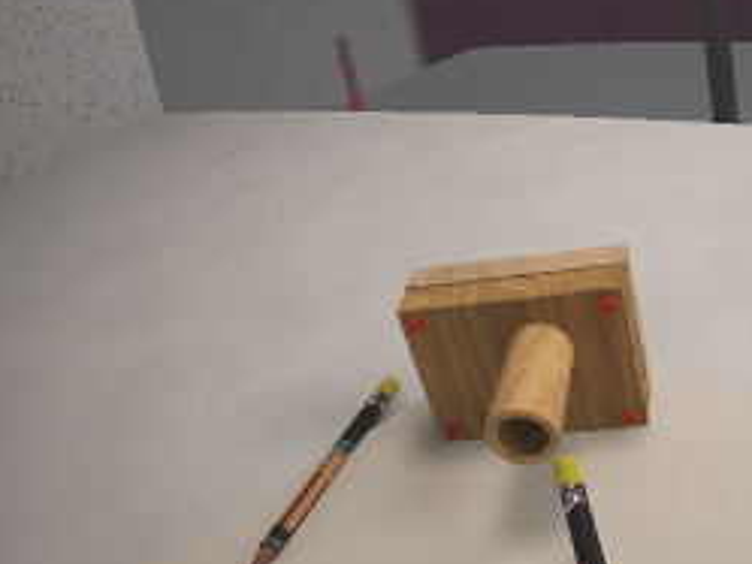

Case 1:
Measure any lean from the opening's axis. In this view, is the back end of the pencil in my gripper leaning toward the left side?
No
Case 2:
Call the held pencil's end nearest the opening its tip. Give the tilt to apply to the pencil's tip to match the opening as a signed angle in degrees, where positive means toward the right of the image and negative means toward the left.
+15°
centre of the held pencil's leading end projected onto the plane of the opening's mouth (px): (568, 439)
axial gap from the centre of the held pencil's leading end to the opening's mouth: 10 mm
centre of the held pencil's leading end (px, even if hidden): (565, 463)
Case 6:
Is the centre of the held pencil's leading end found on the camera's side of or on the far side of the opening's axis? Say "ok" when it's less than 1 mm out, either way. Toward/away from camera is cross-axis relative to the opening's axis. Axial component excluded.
camera's side
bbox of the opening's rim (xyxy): [496, 418, 547, 457]
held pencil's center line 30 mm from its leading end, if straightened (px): (554, 548)
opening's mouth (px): (521, 438)
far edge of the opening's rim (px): (519, 457)
